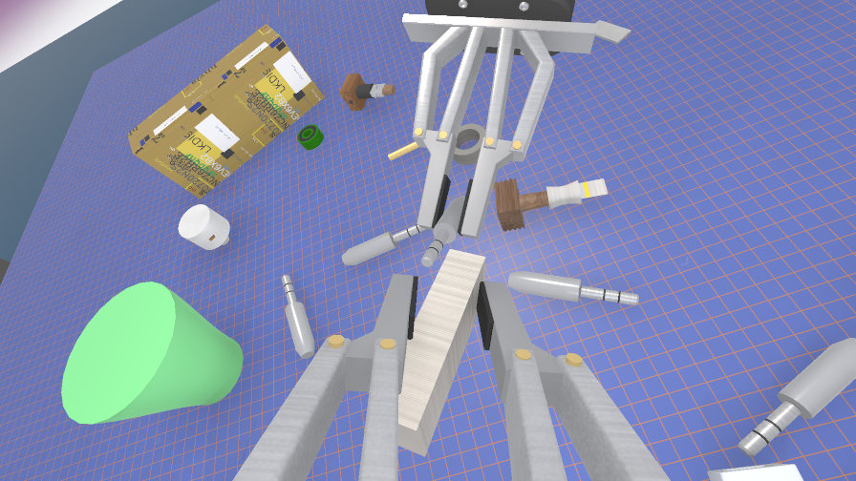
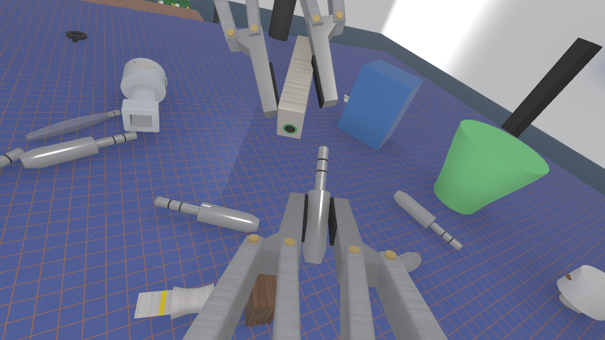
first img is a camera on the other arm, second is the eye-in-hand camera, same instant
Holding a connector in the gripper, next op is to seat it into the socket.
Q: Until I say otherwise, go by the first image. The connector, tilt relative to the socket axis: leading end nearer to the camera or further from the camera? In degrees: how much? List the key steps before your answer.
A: Leading end at (426, 263)
50 mm back along its center line: (454, 216)
If it were straight, that would be at (459, 200)
The difference has a component of 15.0 px further from the camera
At about 1.21 px/mm, that's 15.0 / 1.21 = 12.4 mm
Its back end leans asin(12.4 / 50) = 14° that way, so its leading end points nearer to the camera
Answer: nearer, 14 degrees
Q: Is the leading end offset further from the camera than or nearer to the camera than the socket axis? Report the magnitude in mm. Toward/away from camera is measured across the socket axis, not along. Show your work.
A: The first image: leading end at (426, 263), socket at (467, 276)
The second image: leading end at (323, 146), socket at (289, 128)
Let g be the gap along the axis, d the offset away from the first image's camera, and s the offset to the right in the first image
s ≈ -20.5 mm
In the first image it looks -1.9 mm out along the axis: 0.8 g - 0.59 d - 0.04 s = -1.9
In the second image it looks 6.0 mm out along the axis: 0.76 g + 0.59 d + 0.26 s = 6.0
Solving: g = 5.5 mm, d = 12.1 mm
Answer: further, 12.1 mm
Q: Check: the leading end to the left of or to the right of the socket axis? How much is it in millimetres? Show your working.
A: Leading end at (426, 263), socket at (467, 276)
Gap along the axis ≈ 5.5 mm
Pushed straight in, it lands at (421, 271)
Its miss has a component of 43.7 px to the left
Scale that way ≈ 2.13 px/mm
Offset = 43.7 / 2.13 = 20.5 mm
Answer: left, 20.5 mm
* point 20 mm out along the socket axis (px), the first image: (480, 246)
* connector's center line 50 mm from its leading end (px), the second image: (316, 225)
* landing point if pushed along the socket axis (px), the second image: (324, 140)
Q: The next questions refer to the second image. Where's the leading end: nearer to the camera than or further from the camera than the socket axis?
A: further
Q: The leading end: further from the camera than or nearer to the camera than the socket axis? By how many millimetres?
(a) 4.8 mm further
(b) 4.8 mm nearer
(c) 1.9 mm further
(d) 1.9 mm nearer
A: a
